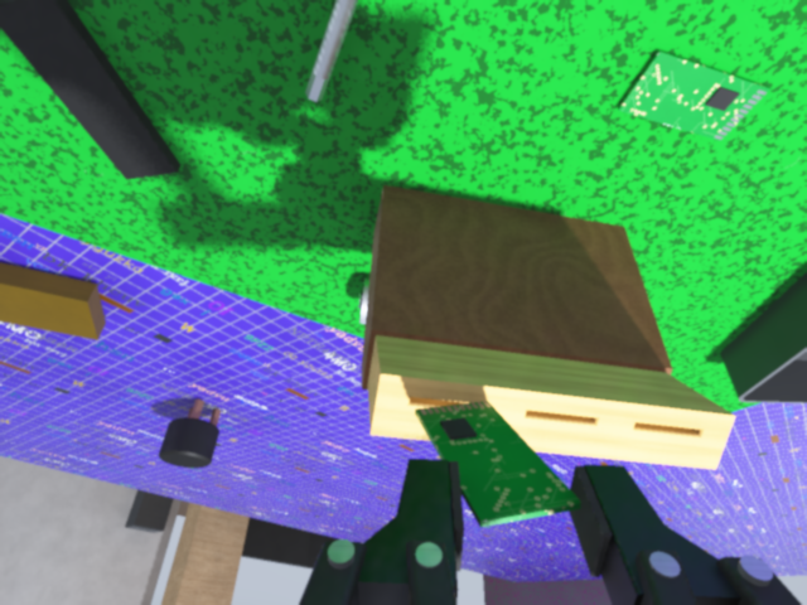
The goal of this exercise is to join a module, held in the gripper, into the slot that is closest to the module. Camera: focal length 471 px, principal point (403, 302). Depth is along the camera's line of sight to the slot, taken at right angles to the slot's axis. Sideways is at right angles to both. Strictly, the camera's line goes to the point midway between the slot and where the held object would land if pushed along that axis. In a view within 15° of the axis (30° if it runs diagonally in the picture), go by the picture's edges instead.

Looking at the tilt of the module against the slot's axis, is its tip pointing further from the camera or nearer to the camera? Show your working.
Tip at (451, 407)
30 mm back along its center line: (495, 464)
If it were straight, that would be at (476, 465)
The difference has a component of 7.7 px further from the camera
At about 3.57 px/mm, that's 7.7 / 3.57 = 2.2 mm
Its rear end leans asin(2.2 / 30) = 4° that way, so its tip points nearer to the camera
Answer: nearer
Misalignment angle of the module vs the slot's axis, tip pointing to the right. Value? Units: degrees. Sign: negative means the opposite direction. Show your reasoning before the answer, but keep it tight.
Tip at (451, 407)
30 mm back along its center line: (495, 464)
If it were straight, that would be at (476, 465)
The difference has a component of 17.8 px to the right
At about 4.16 px/mm, that's 17.8 / 4.16 = 4.3 mm
Its rear end leans asin(4.3 / 30) = 8° that way, so its tip points to the left
Answer: -8
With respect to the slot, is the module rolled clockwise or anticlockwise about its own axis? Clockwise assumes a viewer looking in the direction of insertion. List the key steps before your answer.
Across its tip, its midline runs from (414, 411) to (487, 402)
Matched to the slot, that would run from (415, 405) to (486, 408)
So it's rolled about 9° anticlockwise
Answer: anticlockwise
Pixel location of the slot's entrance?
(447, 404)
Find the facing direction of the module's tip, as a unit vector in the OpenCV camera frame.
[-0.25, -0.26, 0.93]
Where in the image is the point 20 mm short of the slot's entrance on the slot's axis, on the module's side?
(461, 439)
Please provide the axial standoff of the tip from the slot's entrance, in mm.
2.0 mm
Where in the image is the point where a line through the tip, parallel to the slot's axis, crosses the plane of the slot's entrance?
(450, 403)
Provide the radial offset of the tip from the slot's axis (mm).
0.9 mm
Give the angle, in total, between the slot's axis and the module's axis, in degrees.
9°
